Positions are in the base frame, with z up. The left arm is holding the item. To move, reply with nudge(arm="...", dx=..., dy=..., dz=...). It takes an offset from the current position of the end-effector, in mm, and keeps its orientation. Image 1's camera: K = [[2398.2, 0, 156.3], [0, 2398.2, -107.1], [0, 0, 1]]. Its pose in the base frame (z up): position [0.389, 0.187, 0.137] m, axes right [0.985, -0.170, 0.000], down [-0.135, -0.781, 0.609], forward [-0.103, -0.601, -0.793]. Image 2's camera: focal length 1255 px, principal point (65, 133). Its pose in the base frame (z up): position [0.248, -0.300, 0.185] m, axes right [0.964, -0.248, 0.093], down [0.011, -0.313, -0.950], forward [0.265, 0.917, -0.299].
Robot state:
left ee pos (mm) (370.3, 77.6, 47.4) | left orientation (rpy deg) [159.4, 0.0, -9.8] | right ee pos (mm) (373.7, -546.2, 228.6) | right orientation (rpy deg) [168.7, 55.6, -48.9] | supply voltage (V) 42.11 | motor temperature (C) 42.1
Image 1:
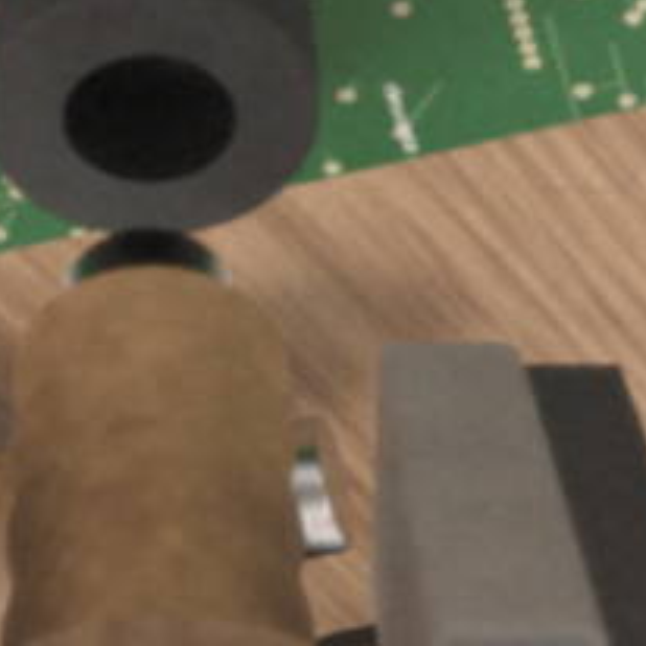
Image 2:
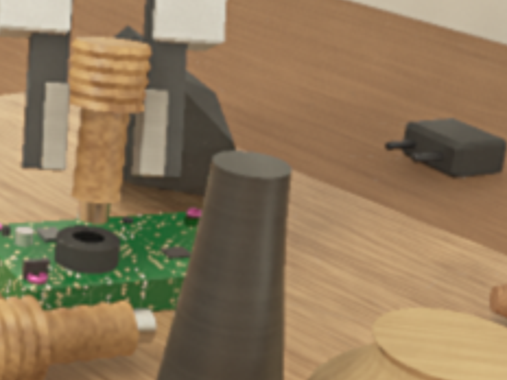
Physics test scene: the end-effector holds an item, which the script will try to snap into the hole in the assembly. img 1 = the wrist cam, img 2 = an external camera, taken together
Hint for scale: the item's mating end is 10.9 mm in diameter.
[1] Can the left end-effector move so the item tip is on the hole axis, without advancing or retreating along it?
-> nudge(arm="left", dx=1.2, dy=6.4, dz=0.0)
